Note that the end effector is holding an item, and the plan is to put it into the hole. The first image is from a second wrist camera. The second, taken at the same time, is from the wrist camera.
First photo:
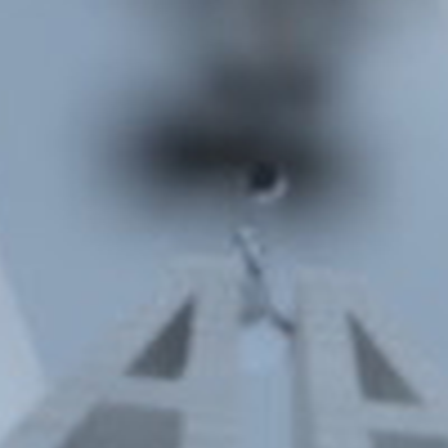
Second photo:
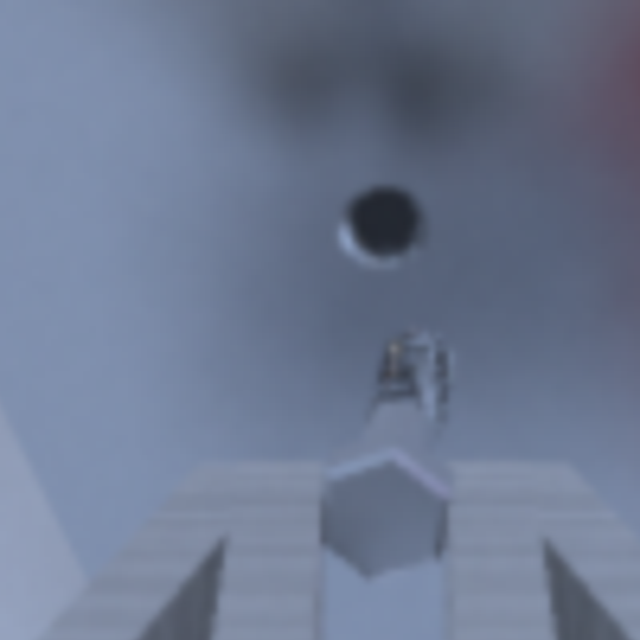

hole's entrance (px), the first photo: (263, 181)
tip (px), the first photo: (247, 243)
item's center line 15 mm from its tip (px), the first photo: (260, 334)
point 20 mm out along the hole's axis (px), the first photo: (263, 270)
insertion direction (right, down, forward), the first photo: [0.00, -0.42, 0.91]
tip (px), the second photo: (418, 362)
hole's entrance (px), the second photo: (384, 227)
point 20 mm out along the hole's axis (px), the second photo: (384, 400)
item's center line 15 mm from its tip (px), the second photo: (387, 498)
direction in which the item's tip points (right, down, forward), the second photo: [0.09, -0.36, 0.93]
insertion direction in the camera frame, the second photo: [0.00, -0.42, 0.91]
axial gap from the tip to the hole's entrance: 15 mm
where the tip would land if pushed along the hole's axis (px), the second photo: (414, 232)
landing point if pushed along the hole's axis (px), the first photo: (249, 177)

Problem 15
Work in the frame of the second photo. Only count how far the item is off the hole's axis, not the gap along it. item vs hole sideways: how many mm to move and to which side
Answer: 1 mm, left

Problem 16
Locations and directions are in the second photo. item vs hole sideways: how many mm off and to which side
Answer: 1 mm, right

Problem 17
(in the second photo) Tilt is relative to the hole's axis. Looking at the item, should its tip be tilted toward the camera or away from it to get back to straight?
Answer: toward

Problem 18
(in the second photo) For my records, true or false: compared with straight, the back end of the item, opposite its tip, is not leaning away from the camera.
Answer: True

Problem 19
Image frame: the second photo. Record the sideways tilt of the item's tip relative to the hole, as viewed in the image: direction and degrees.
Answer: Right, 4.9°

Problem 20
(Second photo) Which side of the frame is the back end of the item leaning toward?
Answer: Left

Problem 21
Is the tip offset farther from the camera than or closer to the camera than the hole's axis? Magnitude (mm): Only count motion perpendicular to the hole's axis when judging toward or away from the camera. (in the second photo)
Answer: 0 mm

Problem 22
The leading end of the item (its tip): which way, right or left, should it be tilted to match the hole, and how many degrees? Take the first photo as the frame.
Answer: Right, 4.6°

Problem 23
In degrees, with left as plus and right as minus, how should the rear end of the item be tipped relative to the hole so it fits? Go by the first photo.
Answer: +4.6°
